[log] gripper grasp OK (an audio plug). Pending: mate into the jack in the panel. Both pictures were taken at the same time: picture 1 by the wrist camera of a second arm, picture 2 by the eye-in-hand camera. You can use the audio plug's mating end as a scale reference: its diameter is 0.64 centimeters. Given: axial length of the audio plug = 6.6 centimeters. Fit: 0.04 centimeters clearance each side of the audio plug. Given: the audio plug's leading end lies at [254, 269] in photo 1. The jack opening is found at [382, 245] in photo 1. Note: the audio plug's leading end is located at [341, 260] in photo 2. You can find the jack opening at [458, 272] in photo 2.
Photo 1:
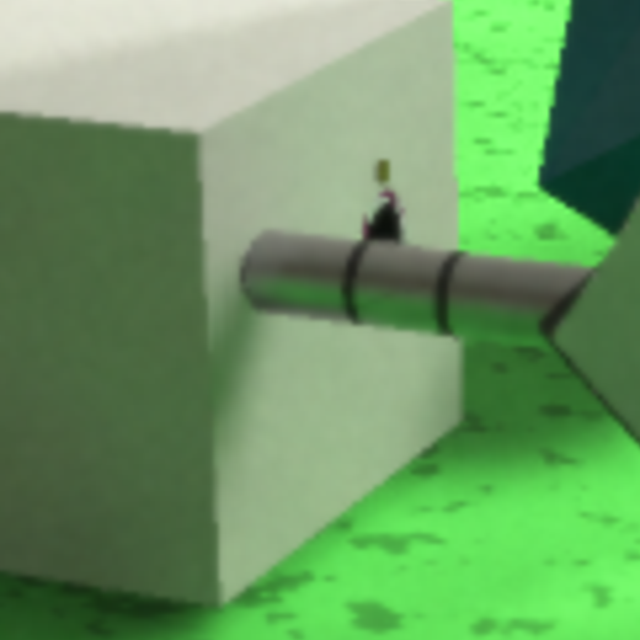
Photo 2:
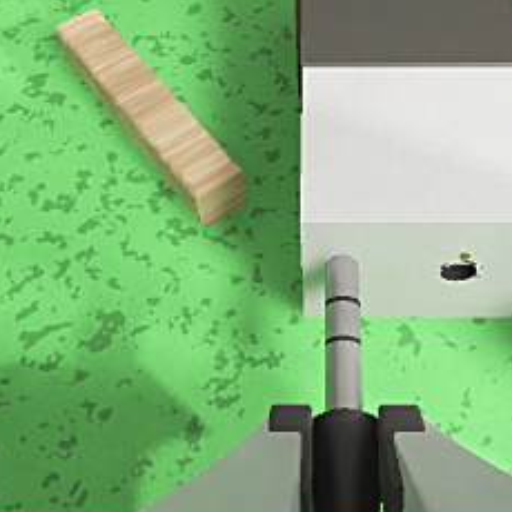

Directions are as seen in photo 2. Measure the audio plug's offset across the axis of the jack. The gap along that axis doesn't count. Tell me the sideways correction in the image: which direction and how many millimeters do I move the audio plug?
Right, 22 mm

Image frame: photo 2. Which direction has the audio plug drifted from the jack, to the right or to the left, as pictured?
It has drifted to the left.

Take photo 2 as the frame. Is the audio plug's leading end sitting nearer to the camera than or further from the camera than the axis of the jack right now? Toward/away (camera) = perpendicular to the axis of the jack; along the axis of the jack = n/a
nearer
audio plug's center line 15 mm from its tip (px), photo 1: [434, 291]
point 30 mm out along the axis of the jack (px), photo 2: [478, 427]
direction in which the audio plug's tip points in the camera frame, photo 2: [0.00, -0.85, 0.53]
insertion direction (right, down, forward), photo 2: [0.00, -0.85, 0.53]
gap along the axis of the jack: 0 mm
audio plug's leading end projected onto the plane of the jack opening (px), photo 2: [341, 259]
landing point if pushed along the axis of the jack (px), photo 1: [252, 269]

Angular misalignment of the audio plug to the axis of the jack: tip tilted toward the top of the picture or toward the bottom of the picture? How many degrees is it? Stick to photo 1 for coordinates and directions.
0°
